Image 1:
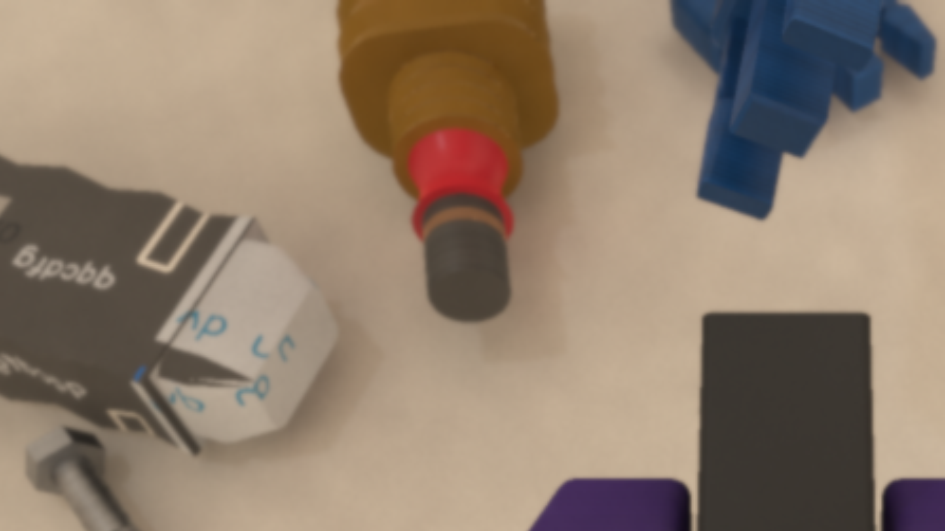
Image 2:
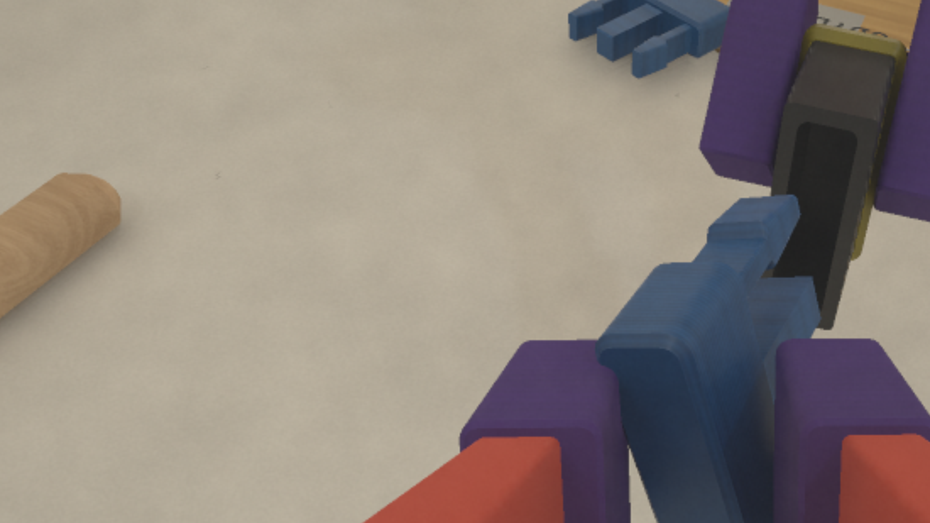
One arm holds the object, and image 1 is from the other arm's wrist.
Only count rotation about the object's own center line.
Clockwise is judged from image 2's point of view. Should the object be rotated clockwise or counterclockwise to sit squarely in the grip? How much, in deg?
clockwise, 15°
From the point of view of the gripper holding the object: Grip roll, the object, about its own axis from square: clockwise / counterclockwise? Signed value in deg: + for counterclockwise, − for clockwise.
+15
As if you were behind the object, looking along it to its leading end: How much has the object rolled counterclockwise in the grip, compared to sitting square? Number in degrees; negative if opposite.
+15
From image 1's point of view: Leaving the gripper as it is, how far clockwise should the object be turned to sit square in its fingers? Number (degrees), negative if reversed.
-15
